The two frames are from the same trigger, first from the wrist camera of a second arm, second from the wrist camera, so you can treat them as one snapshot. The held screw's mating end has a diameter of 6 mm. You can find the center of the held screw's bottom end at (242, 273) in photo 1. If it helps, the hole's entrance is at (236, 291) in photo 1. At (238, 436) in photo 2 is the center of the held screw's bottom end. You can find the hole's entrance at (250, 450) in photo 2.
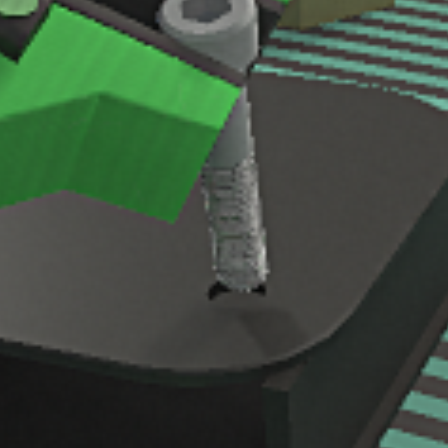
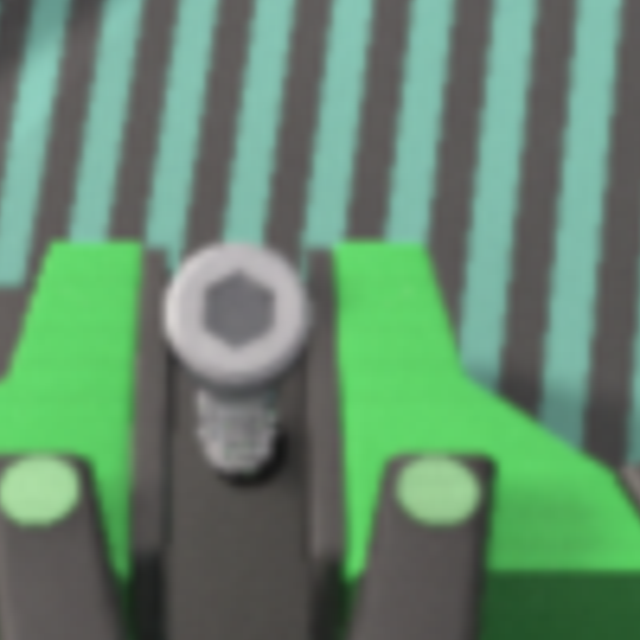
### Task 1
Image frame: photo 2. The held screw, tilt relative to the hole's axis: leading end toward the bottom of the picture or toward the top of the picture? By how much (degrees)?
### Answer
Down, 11°
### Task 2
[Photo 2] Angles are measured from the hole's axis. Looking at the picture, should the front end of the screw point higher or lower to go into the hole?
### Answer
higher
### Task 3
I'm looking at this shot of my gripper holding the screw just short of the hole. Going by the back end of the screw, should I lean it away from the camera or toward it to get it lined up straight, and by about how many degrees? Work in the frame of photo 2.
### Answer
Away from the camera, 13°
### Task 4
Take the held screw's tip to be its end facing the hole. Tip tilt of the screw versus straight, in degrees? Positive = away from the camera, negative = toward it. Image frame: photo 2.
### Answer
+13°
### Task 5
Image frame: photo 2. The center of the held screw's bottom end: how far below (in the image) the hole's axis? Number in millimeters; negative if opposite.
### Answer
-1
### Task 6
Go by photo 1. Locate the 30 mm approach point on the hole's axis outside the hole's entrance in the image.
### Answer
(219, 56)
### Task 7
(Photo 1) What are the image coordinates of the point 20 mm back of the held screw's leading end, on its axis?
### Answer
(225, 150)
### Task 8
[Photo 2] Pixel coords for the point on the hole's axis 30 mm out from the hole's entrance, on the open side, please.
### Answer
(132, 398)
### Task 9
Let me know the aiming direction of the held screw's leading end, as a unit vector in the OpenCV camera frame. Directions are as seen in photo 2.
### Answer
[0.00, 0.37, 0.93]
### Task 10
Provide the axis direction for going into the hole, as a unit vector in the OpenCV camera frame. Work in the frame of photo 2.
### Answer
[0.28, 0.28, 0.92]
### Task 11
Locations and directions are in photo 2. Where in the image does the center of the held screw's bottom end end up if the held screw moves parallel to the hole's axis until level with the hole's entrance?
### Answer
(246, 440)
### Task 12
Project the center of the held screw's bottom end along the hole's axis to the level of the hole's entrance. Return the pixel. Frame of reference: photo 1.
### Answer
(243, 291)
